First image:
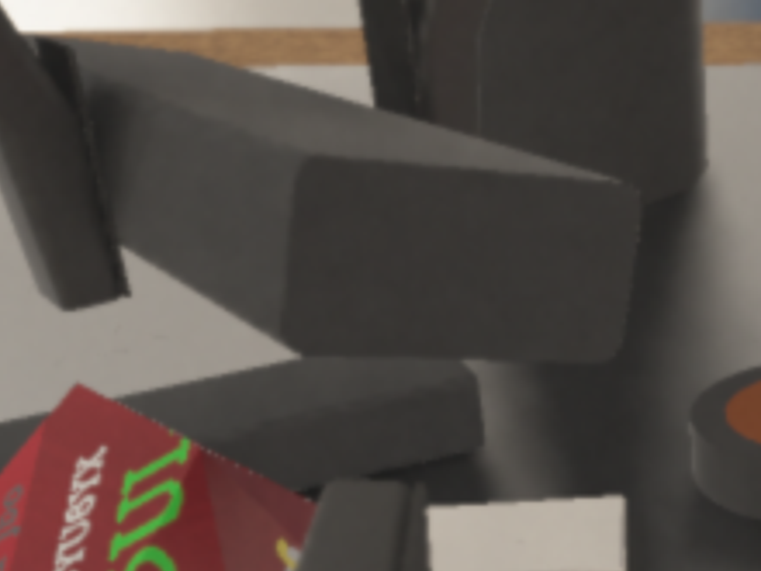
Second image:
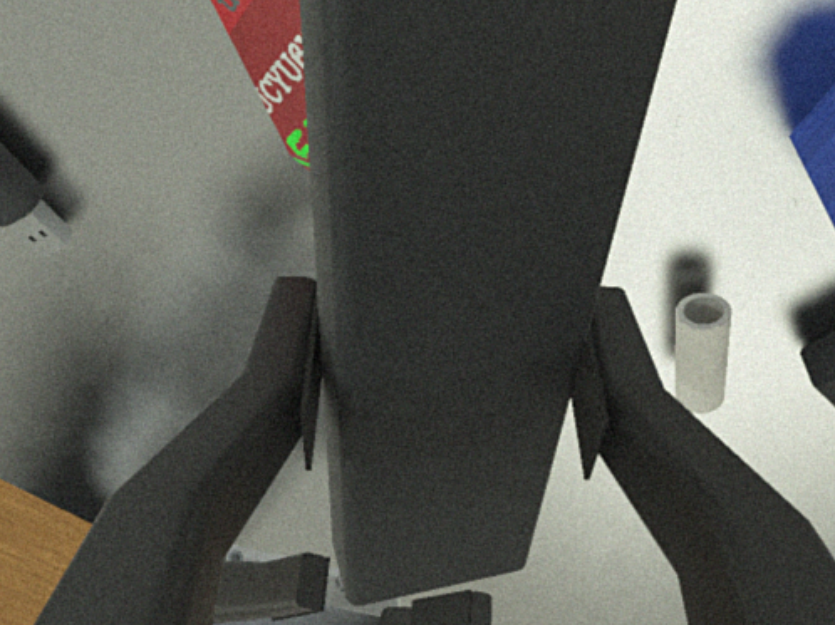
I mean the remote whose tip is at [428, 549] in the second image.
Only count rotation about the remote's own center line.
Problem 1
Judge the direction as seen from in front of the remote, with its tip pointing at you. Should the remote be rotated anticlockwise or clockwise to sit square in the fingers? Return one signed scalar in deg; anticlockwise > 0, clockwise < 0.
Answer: +16
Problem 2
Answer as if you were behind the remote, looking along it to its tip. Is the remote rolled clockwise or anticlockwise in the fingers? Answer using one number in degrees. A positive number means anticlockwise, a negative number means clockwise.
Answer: +16
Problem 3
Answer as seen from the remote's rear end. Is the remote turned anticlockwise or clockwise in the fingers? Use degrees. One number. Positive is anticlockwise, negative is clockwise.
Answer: +16
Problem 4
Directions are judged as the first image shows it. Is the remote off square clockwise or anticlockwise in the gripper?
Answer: clockwise
